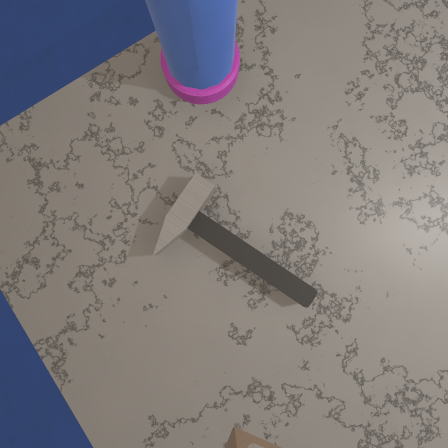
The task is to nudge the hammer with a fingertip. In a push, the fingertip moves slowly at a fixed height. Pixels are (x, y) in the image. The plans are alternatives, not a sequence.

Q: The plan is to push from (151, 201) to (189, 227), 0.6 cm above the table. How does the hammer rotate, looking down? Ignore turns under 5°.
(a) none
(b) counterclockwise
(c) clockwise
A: b

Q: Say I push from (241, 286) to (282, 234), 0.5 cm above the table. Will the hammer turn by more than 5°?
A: Yes

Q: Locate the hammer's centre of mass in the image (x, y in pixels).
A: (192, 215)
